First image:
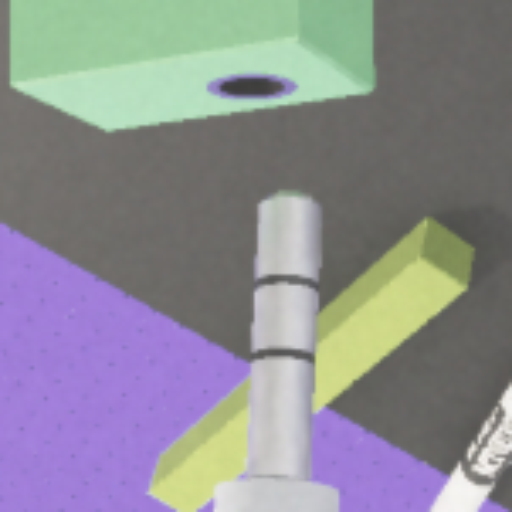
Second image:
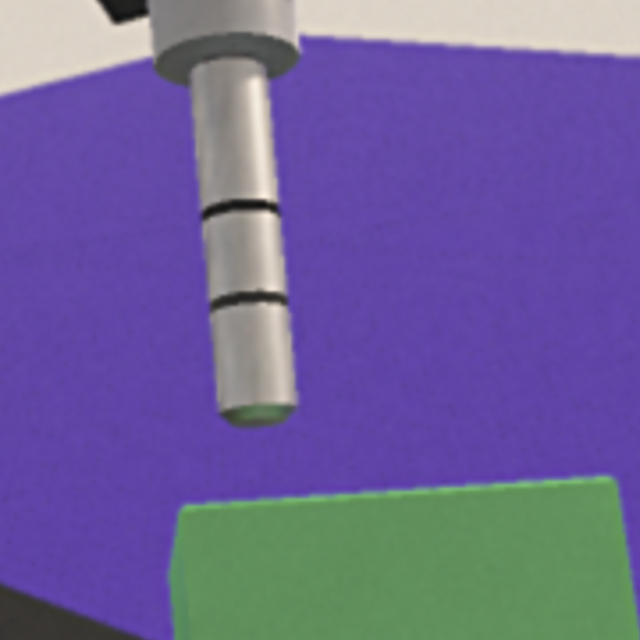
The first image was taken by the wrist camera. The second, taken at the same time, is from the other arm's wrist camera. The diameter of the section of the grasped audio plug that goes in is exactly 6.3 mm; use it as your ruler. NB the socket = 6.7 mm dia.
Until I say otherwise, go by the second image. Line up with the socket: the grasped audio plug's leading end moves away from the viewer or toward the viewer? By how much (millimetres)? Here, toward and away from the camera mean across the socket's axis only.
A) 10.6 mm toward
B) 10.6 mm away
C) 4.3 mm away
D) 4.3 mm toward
D
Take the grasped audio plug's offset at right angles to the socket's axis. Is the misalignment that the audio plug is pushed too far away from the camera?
Yes
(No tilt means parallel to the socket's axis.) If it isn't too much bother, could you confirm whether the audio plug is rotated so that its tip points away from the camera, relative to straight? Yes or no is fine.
Yes
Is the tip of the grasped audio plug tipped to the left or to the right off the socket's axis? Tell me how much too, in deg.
left, 1°
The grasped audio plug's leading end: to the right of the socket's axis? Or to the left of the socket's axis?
left
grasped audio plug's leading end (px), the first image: (291, 199)
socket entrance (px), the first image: (251, 87)
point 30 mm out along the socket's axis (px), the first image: (255, 384)
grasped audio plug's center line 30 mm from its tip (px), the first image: (277, 490)
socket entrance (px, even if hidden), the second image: (304, 534)
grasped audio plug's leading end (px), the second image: (259, 422)
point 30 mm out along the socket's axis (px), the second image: (266, 175)
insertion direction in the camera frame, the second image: [0.11, 0.97, -0.23]
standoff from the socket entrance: 10.7 mm
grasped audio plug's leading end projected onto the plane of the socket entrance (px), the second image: (272, 551)
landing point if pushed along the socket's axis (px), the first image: (289, 96)
